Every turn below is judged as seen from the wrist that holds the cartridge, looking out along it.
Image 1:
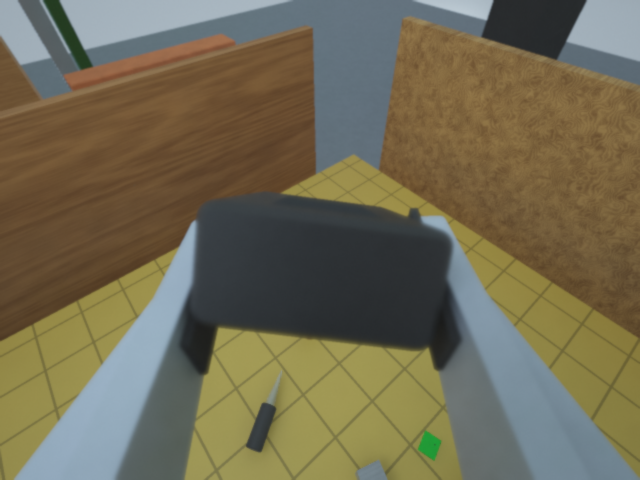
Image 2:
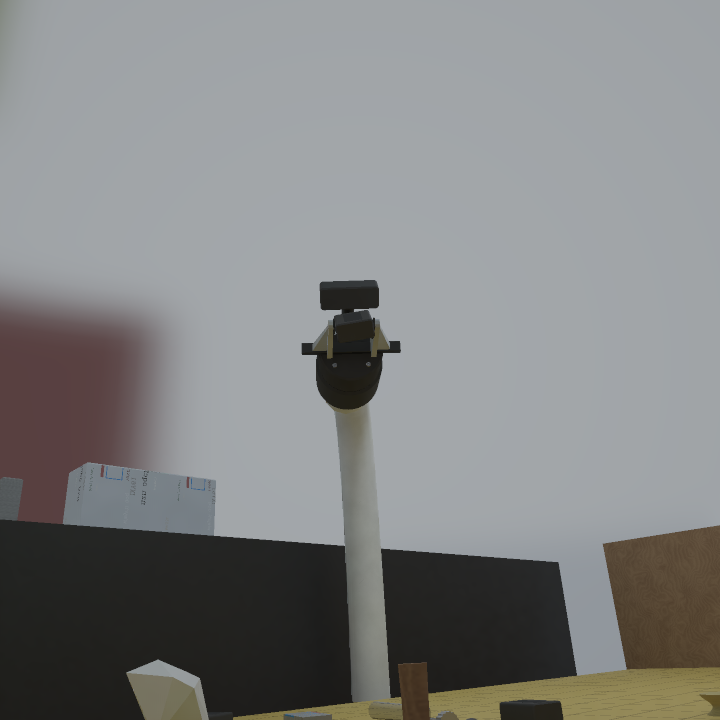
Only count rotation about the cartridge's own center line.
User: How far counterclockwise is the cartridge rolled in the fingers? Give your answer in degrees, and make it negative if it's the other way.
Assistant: -9

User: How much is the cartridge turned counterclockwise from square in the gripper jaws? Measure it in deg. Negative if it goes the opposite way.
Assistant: -9

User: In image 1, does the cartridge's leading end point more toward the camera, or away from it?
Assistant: Away
